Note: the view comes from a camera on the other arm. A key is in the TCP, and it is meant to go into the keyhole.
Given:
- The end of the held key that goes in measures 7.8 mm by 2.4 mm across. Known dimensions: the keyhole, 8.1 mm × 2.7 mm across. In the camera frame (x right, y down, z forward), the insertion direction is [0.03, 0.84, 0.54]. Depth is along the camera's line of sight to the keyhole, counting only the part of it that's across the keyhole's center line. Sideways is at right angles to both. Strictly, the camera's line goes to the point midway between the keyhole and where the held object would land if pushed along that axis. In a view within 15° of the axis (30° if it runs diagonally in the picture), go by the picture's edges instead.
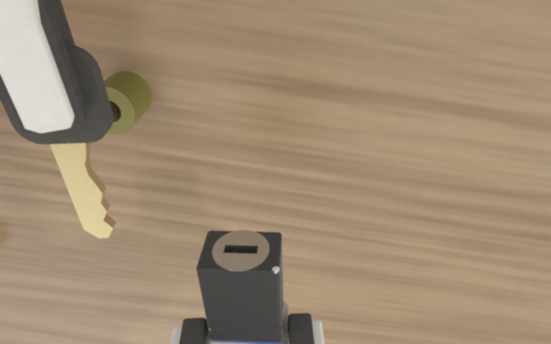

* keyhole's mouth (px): (240, 249)
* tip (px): (105, 234)
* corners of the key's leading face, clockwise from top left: (102, 231), (111, 231), (108, 237), (98, 238)
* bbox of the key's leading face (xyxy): [98, 231, 111, 238]
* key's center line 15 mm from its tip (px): (87, 185)
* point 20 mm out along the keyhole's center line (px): (233, 181)
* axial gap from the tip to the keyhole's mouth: 2.3 mm
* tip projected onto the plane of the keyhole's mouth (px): (107, 241)

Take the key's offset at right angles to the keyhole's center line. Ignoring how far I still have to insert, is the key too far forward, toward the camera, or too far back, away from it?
It's too far back.

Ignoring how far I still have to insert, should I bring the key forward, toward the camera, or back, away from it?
I should bring it forward.

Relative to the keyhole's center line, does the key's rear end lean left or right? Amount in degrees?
0 degrees

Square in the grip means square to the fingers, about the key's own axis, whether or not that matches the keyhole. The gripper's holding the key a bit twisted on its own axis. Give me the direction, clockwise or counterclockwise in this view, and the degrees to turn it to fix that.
Counterclockwise, 19°

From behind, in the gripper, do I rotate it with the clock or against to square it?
against

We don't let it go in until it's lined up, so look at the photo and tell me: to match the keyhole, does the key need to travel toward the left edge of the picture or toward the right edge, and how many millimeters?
Toward the right edge, 30.2 mm

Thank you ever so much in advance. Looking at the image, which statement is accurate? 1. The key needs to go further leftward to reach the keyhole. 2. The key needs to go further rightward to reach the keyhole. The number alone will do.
2
